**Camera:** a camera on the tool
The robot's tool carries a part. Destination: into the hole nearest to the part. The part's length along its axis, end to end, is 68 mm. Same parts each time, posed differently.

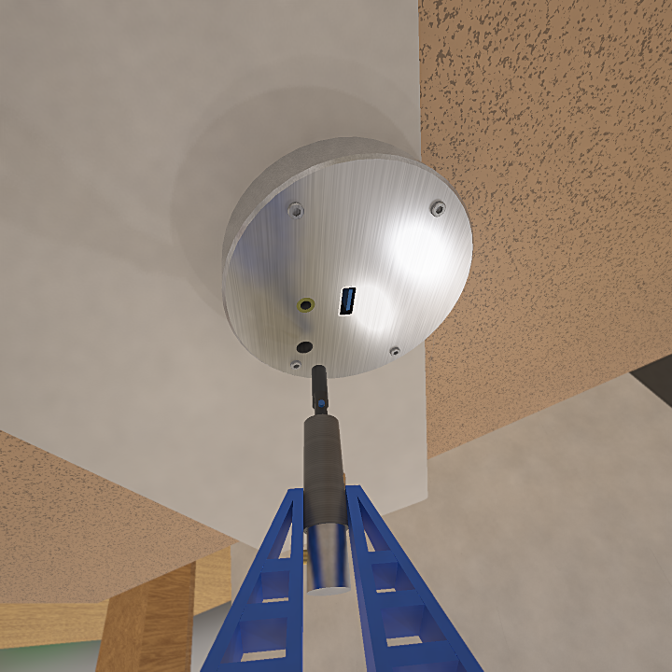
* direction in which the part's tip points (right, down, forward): [-0.07, -0.68, 0.73]

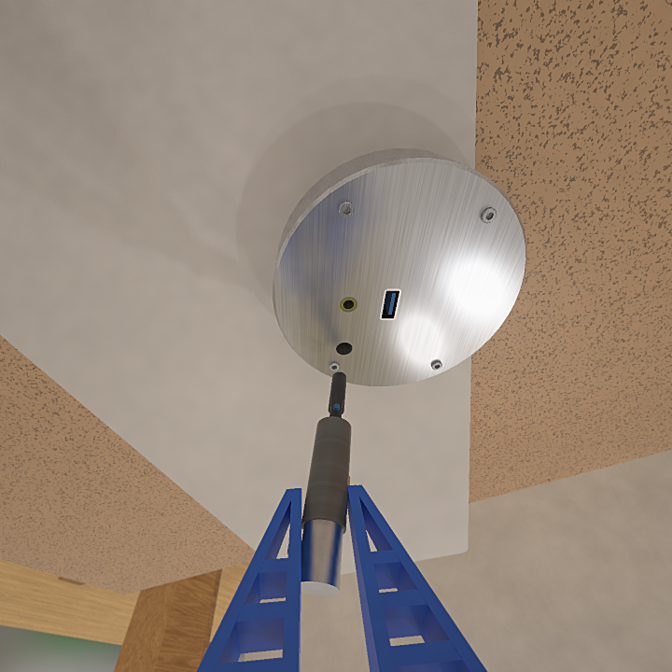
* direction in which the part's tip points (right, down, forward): [0.08, -0.61, 0.79]

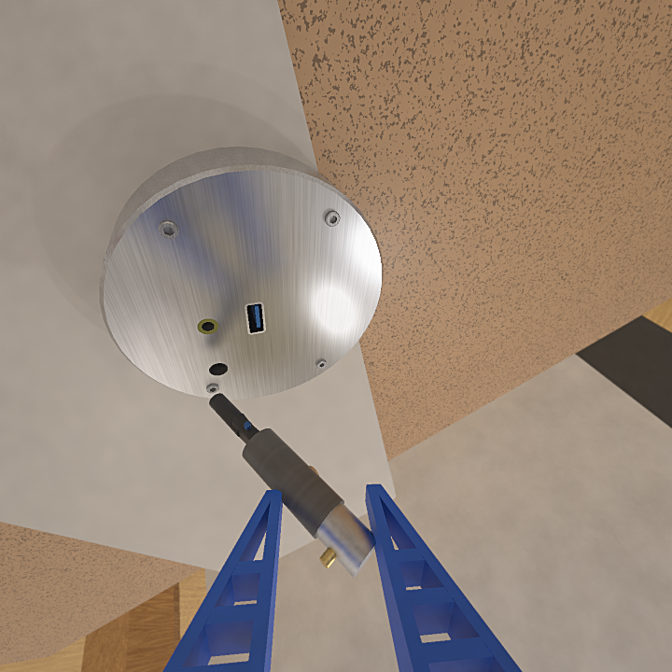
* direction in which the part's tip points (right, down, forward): [-0.73, -0.48, 0.49]

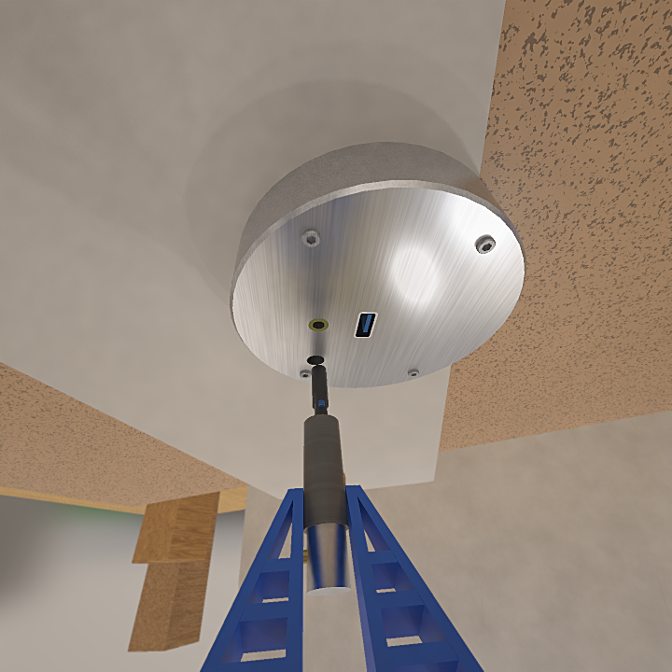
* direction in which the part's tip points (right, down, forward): [-0.07, -0.68, 0.73]

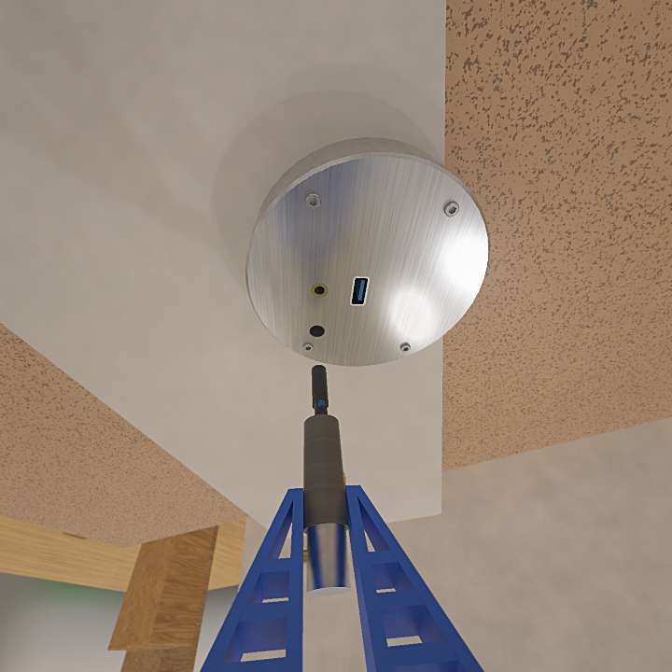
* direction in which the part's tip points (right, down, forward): [-0.07, -0.68, 0.73]
